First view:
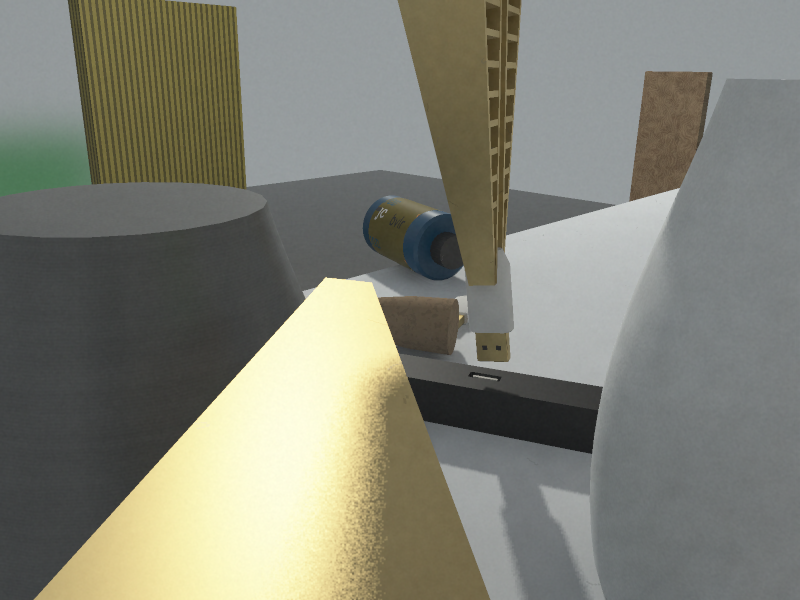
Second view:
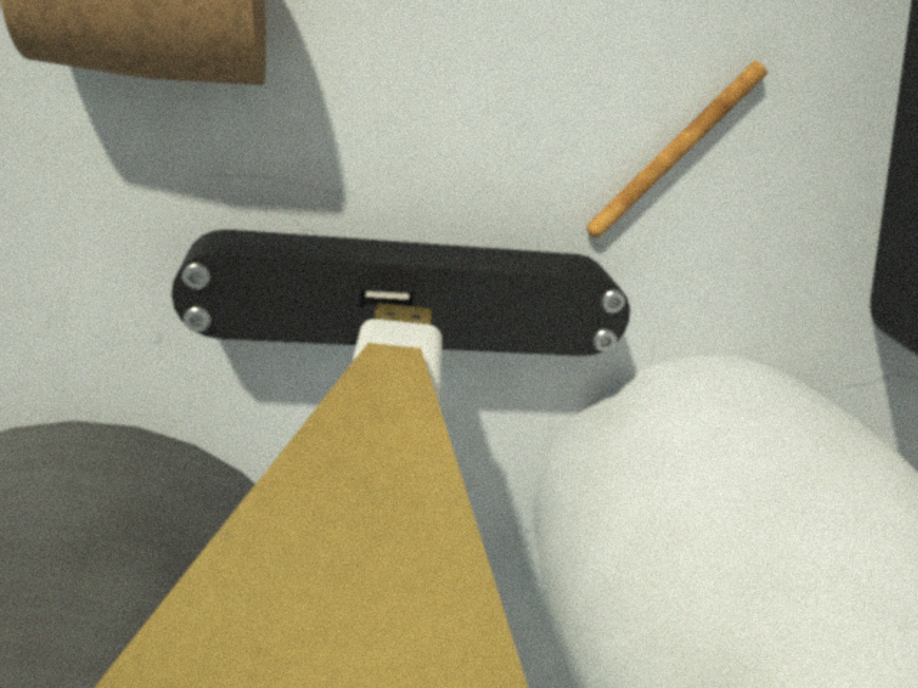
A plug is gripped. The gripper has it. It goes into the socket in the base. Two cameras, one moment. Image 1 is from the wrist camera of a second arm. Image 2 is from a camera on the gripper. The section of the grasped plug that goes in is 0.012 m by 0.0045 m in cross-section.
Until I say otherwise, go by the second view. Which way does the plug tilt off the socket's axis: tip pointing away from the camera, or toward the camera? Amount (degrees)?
Away, 2 deg
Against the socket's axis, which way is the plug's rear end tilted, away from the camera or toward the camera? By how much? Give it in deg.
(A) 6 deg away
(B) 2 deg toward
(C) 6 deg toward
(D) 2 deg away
B
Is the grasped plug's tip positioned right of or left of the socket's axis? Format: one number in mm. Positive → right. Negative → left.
3.0
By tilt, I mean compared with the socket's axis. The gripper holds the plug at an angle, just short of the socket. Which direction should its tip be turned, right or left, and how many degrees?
Left, 7 degrees
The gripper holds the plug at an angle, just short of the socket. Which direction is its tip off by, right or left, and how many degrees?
Right, 7 degrees
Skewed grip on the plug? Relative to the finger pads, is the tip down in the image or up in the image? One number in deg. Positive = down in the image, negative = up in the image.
0
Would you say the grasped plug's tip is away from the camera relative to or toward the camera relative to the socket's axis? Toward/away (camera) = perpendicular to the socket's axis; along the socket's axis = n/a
Away
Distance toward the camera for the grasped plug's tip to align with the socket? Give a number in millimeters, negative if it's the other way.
0.9
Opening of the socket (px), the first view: (484, 376)
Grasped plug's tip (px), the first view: (494, 359)
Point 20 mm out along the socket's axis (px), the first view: (487, 328)
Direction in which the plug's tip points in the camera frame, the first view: [0.11, 0.96, 0.27]
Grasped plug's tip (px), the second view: (404, 315)
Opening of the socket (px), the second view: (387, 300)
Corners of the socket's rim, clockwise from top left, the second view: (360, 288), (415, 291), (413, 311), (359, 308)
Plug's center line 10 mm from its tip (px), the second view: (401, 333)
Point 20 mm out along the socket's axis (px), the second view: (393, 337)
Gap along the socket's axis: 7.7 mm
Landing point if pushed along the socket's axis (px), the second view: (401, 301)
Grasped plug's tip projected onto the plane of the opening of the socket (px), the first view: (492, 378)
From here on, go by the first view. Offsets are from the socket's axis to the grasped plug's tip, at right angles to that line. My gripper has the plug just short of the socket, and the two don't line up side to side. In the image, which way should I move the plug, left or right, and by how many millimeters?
Left, 3.1 mm
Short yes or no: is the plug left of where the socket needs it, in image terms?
No
